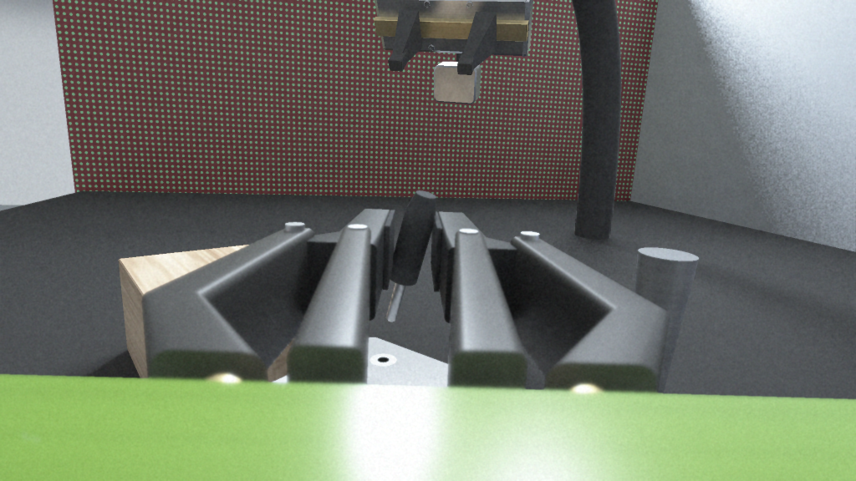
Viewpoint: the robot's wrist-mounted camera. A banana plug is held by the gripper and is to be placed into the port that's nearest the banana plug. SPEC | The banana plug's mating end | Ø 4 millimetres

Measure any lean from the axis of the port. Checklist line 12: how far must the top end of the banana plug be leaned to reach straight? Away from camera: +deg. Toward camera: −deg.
10°
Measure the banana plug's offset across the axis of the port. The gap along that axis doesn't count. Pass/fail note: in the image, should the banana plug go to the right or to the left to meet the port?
To the left
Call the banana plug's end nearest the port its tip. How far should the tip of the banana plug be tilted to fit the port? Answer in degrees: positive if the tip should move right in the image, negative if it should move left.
+12°
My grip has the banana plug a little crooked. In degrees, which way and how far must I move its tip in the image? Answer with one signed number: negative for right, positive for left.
-12°
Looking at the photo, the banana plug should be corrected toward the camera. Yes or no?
No
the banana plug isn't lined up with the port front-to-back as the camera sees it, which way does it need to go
back, away from the camera
